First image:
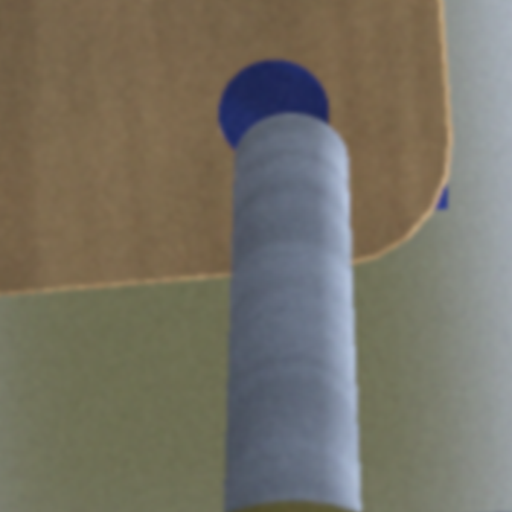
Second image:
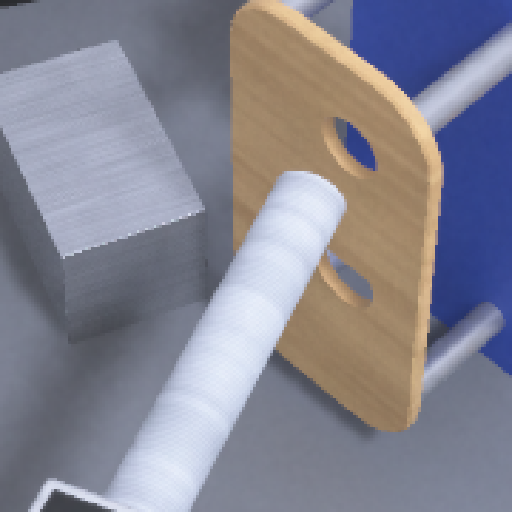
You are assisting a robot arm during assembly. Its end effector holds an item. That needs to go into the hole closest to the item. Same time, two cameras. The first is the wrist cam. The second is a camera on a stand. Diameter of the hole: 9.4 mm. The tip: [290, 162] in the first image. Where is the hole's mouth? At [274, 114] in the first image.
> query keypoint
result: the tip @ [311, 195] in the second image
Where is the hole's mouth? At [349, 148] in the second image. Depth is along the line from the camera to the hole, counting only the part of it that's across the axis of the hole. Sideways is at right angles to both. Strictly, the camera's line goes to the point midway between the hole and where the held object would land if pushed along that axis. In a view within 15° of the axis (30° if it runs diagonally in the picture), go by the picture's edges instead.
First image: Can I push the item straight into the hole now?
No. Swing the item's tail end 21° up in the image, pivoting on its tip. Shift the item 1 mm left and 2 mm up in the image. Then slide it straight in.
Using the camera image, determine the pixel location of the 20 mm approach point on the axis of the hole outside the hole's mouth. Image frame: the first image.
[278, 159]
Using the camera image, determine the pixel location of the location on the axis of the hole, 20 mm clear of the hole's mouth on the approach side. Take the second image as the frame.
[234, 239]
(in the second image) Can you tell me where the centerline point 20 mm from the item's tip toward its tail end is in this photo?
[243, 323]
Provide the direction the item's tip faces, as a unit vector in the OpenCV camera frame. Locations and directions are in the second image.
[0.35, -0.73, 0.59]
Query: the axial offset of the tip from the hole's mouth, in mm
9
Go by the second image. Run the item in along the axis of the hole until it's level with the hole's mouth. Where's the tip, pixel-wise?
[363, 153]
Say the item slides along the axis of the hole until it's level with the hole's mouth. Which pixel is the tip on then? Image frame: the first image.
[288, 141]
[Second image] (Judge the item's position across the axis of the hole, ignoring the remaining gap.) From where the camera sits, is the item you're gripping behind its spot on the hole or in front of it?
In front
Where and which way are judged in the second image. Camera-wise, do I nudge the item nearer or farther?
farther
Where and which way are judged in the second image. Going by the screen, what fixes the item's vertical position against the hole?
Bring it higher
